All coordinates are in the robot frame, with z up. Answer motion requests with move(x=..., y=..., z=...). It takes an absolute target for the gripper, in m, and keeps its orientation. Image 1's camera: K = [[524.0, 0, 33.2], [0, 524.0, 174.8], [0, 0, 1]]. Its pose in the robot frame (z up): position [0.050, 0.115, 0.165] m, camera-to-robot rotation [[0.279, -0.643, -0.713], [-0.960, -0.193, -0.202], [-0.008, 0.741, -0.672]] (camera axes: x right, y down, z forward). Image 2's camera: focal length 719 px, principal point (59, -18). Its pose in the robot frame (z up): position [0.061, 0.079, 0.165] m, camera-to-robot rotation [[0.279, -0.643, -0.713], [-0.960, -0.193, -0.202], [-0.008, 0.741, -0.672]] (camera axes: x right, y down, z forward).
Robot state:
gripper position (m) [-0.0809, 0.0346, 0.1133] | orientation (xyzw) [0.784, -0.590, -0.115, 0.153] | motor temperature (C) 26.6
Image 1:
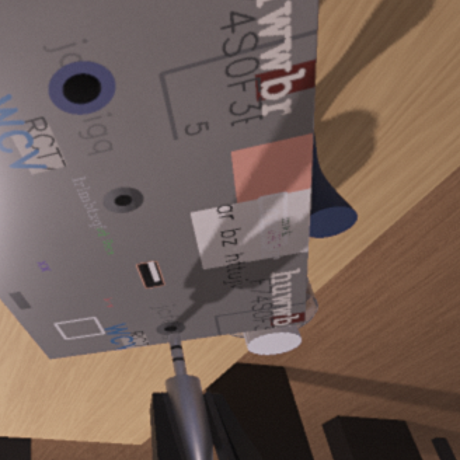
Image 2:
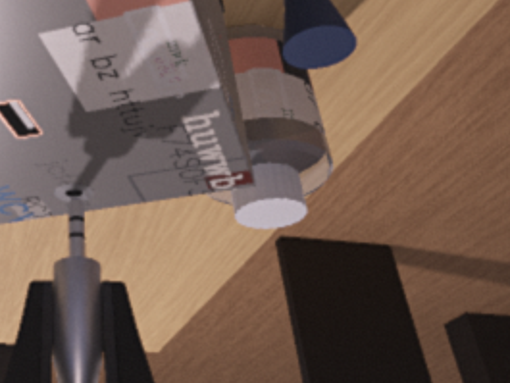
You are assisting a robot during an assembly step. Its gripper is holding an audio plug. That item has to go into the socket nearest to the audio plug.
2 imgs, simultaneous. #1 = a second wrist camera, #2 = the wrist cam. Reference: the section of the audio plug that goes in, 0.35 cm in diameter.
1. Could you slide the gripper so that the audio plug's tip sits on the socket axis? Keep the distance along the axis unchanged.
move(x=-0.0812, y=0.0351, z=0.1133)
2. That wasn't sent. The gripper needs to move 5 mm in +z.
move(x=-0.0809, y=0.0346, z=0.1183)
